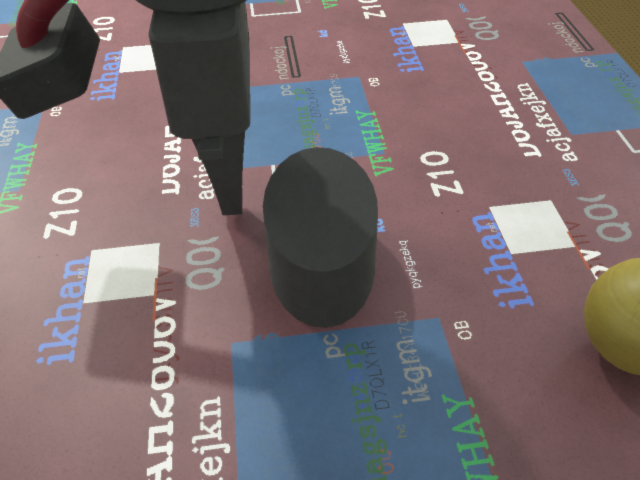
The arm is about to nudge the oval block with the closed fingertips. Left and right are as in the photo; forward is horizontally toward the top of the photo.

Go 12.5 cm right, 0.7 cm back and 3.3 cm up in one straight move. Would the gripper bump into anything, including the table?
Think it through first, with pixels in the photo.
Path of the gripper's tip: (232, 207) to (445, 168)
Height above the table: 0.5 cm to 3.8 cm
After 2.1 cm, a finger hits the oval block at (276, 168).
Answer: Yes
